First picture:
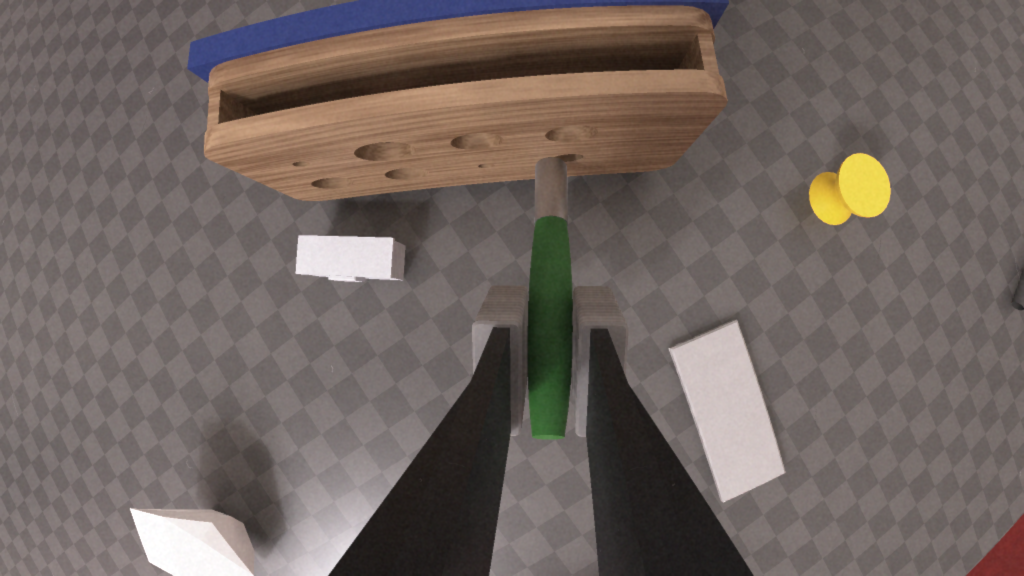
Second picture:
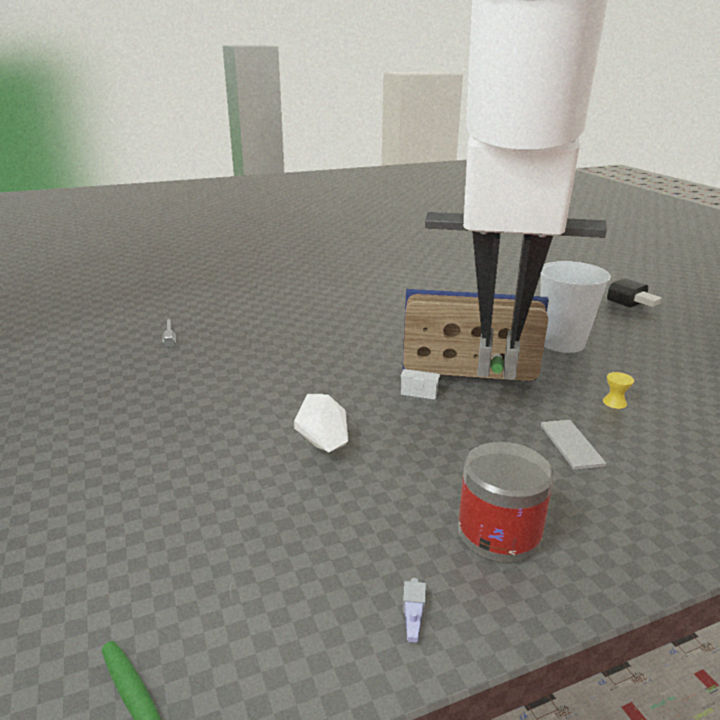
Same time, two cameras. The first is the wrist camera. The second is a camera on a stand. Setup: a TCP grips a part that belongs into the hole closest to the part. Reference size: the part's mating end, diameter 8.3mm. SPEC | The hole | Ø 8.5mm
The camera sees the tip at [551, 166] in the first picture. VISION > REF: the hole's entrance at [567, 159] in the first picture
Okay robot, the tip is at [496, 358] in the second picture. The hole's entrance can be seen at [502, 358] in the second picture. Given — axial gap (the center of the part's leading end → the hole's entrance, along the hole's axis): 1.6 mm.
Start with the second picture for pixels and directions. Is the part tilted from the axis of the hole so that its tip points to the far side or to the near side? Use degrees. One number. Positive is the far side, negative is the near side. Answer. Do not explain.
22
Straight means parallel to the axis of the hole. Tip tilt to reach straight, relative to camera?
22° toward the camera.
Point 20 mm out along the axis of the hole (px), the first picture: [574, 234]
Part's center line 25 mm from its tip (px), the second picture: [497, 361]
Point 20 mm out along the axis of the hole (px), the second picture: [503, 369]
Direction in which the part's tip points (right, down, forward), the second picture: [0.21, -0.11, 0.97]
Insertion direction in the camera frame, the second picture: [0.14, -0.46, 0.88]
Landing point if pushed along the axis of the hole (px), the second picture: [496, 357]
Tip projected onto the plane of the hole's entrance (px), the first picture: [550, 160]
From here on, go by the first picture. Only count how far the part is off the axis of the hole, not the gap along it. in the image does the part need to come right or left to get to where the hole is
right
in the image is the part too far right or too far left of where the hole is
too far left
